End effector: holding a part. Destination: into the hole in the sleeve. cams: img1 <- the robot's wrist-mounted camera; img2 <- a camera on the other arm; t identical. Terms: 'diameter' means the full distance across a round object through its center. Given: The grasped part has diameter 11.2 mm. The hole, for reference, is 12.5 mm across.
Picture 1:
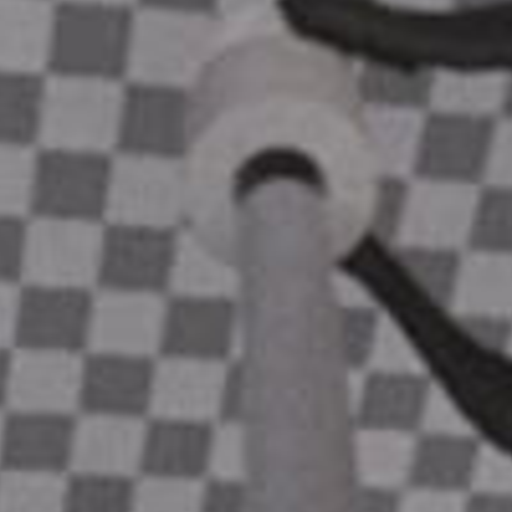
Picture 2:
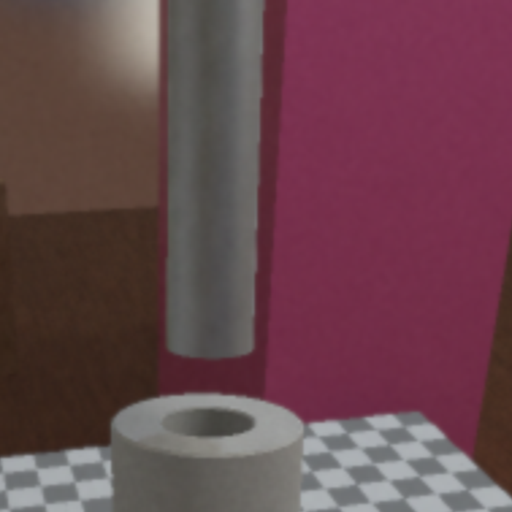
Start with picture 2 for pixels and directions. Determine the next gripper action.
It's lined up and straight, so guide it straight in.
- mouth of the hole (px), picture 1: (279, 191)
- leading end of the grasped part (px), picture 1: (282, 221)
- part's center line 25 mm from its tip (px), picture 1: (288, 311)
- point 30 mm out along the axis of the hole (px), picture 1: (287, 293)
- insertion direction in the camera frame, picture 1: [0.00, -0.45, 0.89]
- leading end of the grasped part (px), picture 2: (209, 347)
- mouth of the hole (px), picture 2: (207, 421)
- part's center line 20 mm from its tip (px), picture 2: (212, 191)
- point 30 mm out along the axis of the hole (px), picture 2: (210, 191)
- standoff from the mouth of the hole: 10.1 mm
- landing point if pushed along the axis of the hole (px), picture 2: (208, 420)
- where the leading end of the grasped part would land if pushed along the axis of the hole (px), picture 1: (279, 190)
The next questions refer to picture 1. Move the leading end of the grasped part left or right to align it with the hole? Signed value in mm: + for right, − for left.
0.0
